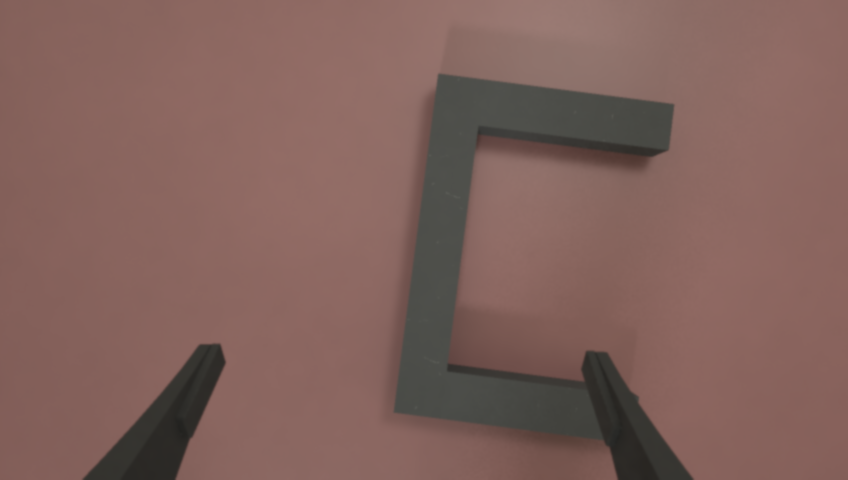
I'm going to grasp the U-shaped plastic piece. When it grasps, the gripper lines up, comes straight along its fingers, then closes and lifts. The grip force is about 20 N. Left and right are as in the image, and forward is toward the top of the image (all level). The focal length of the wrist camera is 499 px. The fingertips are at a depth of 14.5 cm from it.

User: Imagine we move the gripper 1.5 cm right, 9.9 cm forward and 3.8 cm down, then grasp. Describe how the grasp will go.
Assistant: The fingers miss it, and close on air.

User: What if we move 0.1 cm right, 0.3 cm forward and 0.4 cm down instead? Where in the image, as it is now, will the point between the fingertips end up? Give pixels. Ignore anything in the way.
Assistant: [407, 342]

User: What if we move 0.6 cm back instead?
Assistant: [403, 376]

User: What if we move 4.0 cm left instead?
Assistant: [266, 355]
